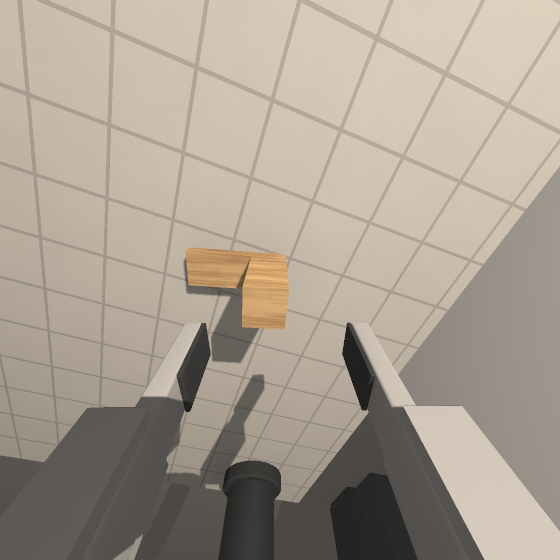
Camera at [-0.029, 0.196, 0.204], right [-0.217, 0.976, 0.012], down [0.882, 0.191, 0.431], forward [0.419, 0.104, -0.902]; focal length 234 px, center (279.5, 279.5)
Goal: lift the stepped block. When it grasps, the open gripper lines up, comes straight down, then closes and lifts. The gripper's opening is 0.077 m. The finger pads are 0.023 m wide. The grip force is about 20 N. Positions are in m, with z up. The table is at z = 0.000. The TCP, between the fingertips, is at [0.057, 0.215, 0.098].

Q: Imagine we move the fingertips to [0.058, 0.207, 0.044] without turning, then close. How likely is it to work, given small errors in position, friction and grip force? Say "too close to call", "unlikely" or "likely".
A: likely

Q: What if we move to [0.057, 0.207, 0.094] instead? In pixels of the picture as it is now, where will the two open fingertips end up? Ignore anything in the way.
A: [196, 332] and [329, 332]

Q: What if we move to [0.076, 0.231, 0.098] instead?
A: [233, 367] and [359, 367]
